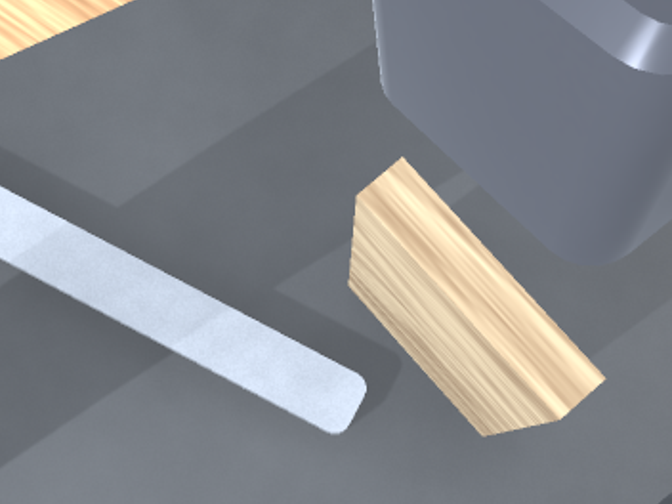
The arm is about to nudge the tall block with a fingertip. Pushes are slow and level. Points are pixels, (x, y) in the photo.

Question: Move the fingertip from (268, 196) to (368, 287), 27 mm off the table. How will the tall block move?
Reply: It slides along with almost no turn.
